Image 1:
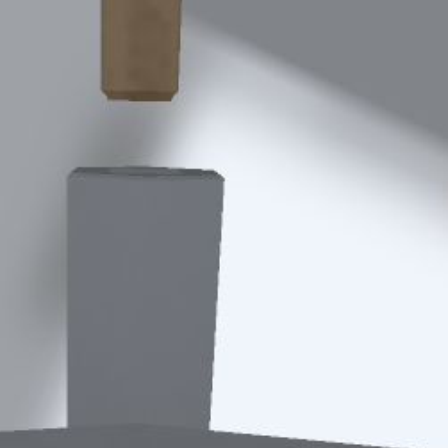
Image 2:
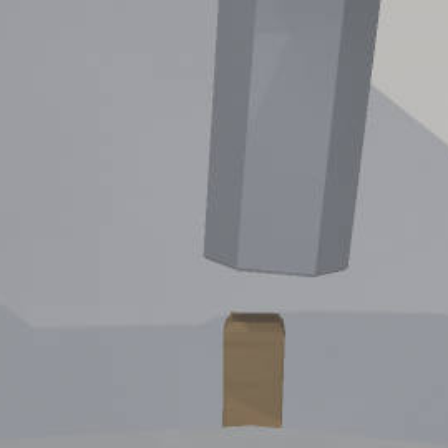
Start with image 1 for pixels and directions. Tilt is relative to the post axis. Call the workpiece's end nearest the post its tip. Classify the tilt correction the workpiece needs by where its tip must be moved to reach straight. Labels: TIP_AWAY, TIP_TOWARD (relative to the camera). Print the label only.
TIP_TOWARD
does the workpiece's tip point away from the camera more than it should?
yes
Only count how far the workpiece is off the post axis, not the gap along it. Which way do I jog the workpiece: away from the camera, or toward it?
away
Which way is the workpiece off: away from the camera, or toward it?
toward
